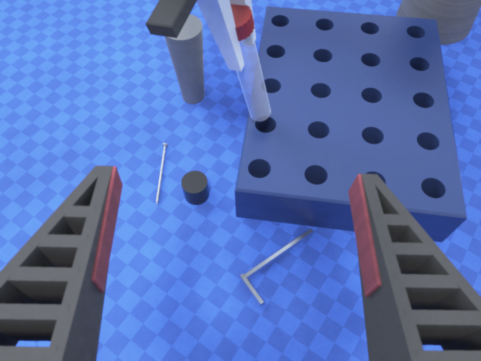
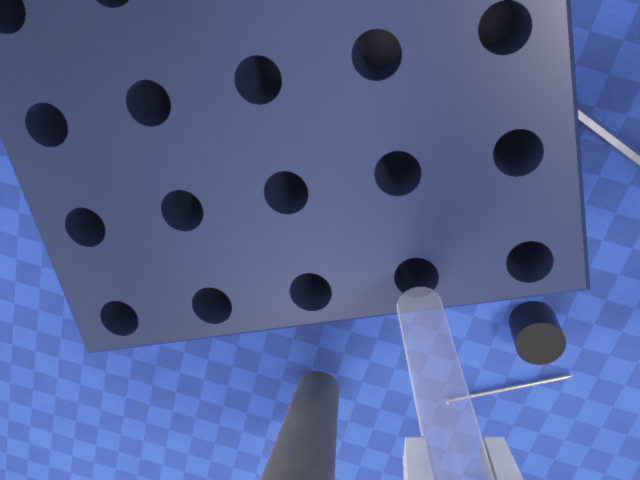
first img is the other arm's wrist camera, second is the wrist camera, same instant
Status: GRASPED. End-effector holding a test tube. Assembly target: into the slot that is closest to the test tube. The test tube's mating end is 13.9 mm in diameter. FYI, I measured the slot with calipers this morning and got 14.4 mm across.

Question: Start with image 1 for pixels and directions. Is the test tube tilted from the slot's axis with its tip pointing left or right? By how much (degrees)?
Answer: right, 10°

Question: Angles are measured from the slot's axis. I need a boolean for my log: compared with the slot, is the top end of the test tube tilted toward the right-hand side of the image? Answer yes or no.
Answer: no

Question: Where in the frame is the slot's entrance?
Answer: (265, 124)

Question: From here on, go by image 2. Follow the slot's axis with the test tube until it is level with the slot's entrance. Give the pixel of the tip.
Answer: (418, 287)

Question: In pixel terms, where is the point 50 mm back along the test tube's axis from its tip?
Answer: (449, 428)

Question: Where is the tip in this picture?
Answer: (418, 303)

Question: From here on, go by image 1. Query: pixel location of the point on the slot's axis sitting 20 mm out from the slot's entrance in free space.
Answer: (266, 104)

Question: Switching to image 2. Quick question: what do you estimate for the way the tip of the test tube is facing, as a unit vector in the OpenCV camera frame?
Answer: [-0.01, -0.52, 0.86]

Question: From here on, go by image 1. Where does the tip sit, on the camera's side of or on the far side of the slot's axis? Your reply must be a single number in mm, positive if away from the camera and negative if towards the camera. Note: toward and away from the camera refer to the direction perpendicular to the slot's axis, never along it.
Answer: 0.3

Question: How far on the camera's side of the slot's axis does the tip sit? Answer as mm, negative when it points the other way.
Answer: -0.3

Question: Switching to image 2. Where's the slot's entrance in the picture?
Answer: (416, 277)

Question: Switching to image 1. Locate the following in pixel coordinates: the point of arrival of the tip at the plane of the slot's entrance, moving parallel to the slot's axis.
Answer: (260, 123)

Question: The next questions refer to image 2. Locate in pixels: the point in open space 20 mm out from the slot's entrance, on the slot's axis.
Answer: (417, 307)

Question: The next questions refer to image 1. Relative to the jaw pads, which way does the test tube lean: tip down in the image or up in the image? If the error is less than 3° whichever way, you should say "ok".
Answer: ok

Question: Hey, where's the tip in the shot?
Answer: (260, 113)

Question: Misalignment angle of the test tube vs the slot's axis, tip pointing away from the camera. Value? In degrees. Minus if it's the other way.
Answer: 5

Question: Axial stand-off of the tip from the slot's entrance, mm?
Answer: 10.7 mm

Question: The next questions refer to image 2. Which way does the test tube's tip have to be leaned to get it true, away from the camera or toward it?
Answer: Away
